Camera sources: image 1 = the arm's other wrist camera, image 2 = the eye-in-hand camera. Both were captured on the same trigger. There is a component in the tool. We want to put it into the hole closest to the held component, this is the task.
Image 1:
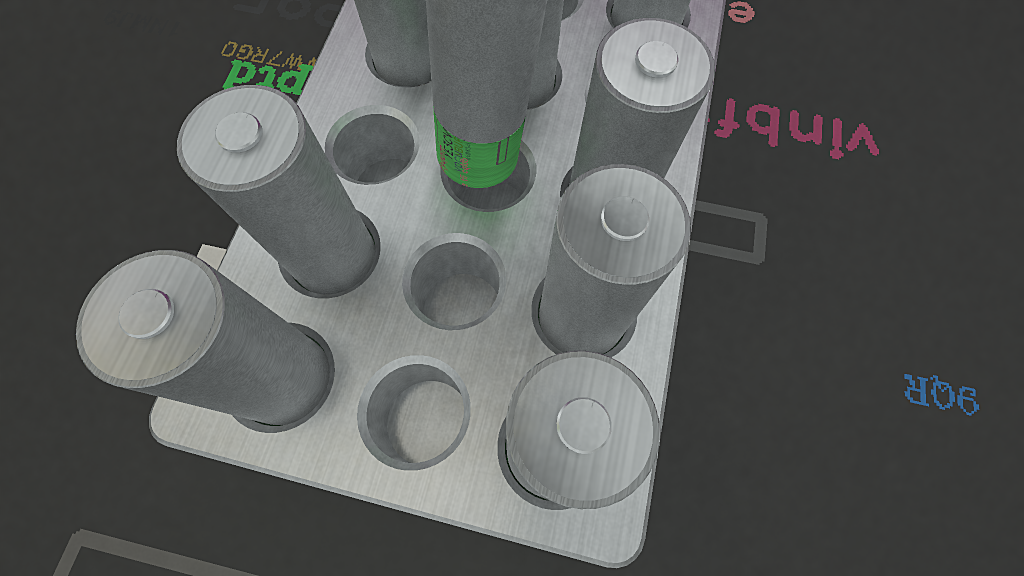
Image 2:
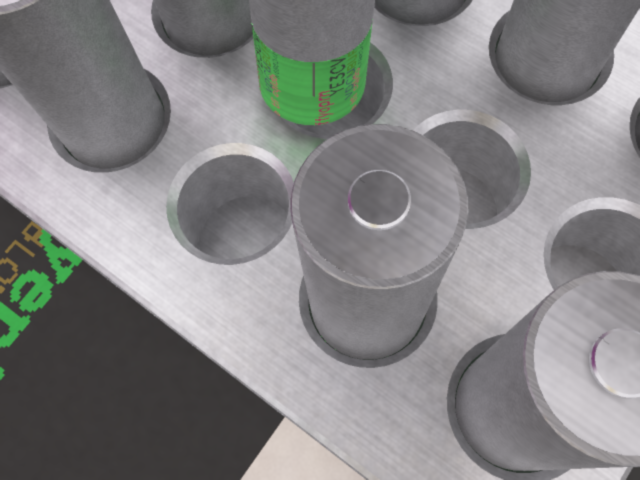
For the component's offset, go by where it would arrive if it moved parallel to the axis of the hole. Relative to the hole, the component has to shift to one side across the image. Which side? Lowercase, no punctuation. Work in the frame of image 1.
right
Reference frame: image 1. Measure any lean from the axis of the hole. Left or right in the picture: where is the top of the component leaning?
Right
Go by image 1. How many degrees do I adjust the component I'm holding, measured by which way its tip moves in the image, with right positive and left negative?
4.9°
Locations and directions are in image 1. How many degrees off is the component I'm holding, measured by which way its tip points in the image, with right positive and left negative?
-4.9°
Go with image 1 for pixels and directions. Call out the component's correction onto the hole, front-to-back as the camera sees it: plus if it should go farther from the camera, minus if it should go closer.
-3 mm
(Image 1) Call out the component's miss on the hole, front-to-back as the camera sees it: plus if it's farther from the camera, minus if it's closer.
+3 mm
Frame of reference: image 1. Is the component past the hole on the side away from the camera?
Yes
